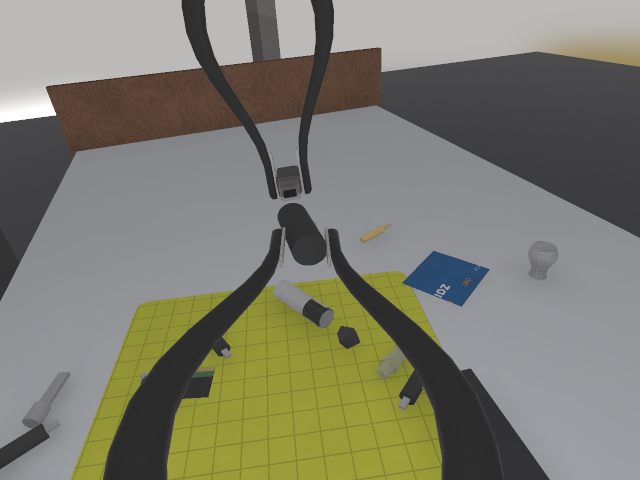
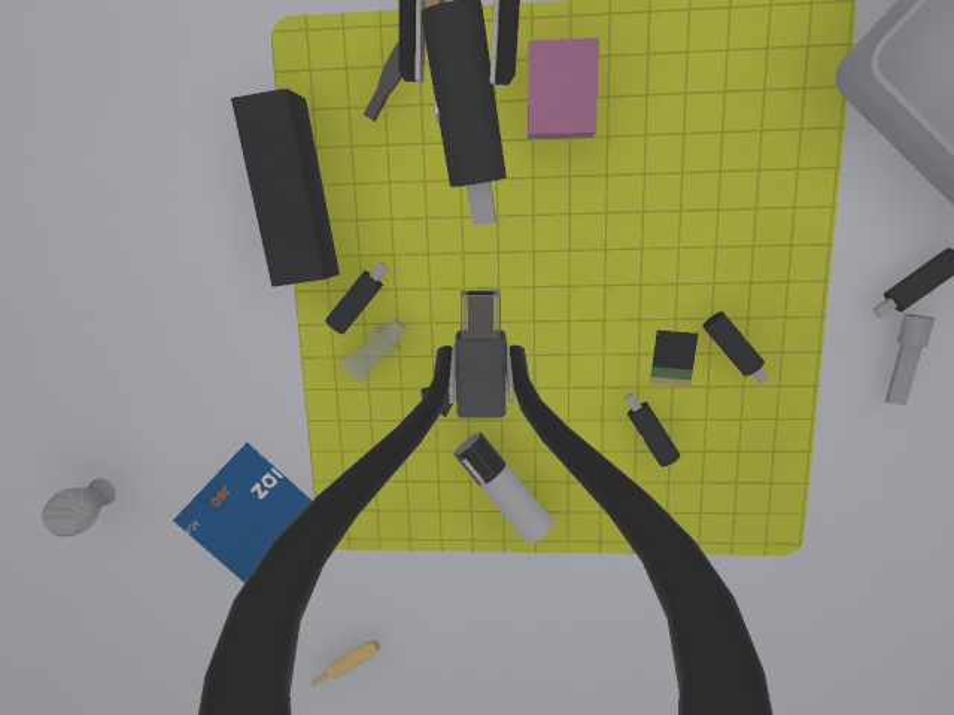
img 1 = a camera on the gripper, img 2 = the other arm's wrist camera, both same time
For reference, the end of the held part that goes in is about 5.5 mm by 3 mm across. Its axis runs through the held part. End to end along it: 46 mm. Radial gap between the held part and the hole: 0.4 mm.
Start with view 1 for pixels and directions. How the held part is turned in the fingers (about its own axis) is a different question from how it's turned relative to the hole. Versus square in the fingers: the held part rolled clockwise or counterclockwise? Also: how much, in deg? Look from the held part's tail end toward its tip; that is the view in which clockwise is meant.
0°
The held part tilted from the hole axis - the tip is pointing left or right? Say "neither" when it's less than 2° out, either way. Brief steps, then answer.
Tip at [288, 208]
30 mm back along its center line: [301, 233]
If it were straight, that would be at [290, 236]
The difference has a component of 11.2 px right
At about 2.51 px/mm, that's 11.2 / 2.51 = 4.5 mm
Its tail end leans asin(4.5 / 30) = 9° that way, so its tip points left
Final answer: Left
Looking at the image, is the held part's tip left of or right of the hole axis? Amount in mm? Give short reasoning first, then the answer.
Tip at [288, 208], hole at [289, 193]
Gap along the axis ≈ 16.7 mm
Pushed straight in, it lands at [287, 196]
Its miss has a component of 2.2 px left
Scale that way ≈ 2.01 px/mm
Offset = 2.2 / 2.01 = 1.1 mm
Final answer: Left, 1.1 mm
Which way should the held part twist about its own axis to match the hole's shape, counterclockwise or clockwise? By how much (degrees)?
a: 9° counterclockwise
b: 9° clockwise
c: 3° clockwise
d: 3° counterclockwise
a
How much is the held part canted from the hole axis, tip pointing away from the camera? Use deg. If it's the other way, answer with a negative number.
2
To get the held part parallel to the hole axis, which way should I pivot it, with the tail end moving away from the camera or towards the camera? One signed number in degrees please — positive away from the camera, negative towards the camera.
2
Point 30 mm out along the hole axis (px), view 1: [291, 216]
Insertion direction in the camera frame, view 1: [-0.09, -0.44, 0.89]
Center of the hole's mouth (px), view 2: [480, 293]
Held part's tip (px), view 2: [484, 223]
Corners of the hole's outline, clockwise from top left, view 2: [467, 291], [492, 291], [493, 294], [467, 295]
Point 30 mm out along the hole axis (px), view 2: [479, 165]
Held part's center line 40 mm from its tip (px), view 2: [455, 39]
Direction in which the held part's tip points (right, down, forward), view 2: [0.16, 0.93, 0.33]
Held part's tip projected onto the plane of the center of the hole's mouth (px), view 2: [485, 291]
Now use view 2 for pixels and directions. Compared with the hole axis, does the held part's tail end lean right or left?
Left
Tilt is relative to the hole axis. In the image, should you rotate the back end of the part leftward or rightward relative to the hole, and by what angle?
Rightward, 9°
